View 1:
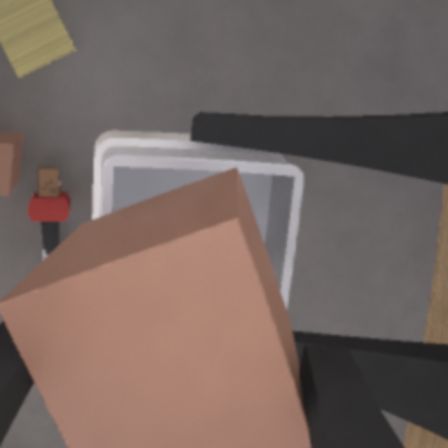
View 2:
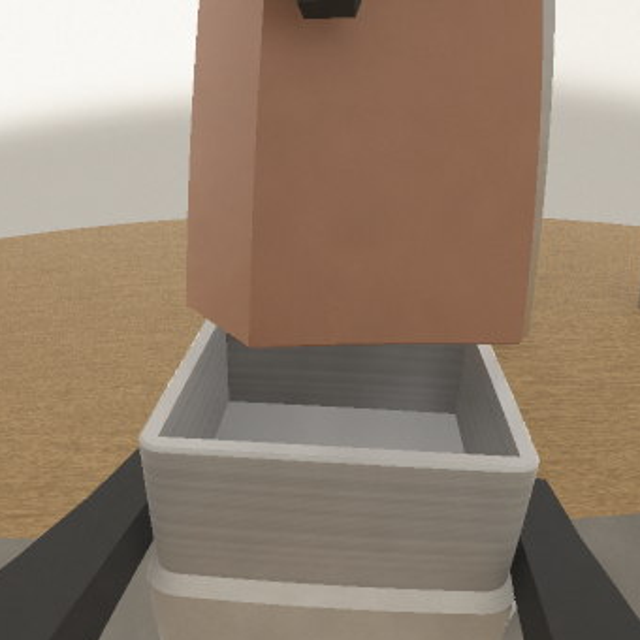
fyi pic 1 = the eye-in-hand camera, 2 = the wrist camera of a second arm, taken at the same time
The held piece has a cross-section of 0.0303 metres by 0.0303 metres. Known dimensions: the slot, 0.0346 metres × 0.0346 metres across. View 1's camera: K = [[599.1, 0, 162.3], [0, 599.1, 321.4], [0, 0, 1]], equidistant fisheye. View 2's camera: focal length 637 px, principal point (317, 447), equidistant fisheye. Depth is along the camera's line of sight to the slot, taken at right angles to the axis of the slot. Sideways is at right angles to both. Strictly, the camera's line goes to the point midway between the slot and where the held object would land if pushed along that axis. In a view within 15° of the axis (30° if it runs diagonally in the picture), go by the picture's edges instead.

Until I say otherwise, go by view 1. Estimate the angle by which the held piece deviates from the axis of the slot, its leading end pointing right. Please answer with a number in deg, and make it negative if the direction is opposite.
+10.9
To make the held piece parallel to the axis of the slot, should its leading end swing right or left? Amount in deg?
10.9 degrees left
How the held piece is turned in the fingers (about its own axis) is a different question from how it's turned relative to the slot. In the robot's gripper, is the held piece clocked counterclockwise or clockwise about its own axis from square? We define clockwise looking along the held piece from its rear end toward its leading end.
counterclockwise
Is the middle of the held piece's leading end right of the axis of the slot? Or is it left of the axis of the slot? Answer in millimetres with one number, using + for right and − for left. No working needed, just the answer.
-3.1
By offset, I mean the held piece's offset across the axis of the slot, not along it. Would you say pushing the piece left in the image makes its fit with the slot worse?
Yes
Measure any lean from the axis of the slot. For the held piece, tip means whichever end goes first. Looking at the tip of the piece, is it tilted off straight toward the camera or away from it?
Away
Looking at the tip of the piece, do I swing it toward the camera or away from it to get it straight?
Toward
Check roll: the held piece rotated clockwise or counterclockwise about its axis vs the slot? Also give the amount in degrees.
24.9 degrees counterclockwise
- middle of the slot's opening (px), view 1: (199, 258)
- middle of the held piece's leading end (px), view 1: (187, 270)
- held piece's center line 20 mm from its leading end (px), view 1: (177, 308)
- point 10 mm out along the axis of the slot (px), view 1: (208, 275)
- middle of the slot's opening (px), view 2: (343, 367)
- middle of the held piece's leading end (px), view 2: (338, 320)
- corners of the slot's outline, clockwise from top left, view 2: (225, 309), (468, 323), (520, 457), (157, 436)
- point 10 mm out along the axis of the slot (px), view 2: (347, 285)
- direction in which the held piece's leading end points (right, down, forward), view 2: [-0.05, 0.94, 0.34]
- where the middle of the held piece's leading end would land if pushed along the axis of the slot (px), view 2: (336, 355)
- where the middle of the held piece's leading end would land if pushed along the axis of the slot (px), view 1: (184, 262)
